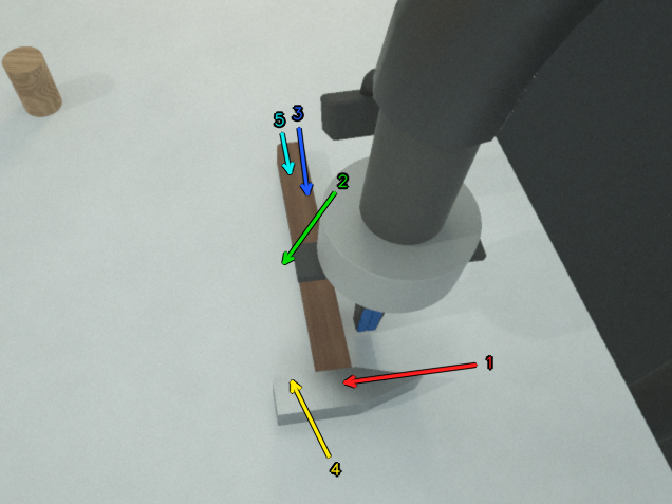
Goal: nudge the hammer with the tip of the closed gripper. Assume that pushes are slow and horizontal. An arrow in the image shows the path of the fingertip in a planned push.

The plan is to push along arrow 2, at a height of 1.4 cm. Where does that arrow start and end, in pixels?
From (334, 193) to (284, 262)

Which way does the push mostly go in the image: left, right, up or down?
down

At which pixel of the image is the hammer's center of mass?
(330, 374)

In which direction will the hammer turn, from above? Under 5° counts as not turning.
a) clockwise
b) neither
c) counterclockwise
c
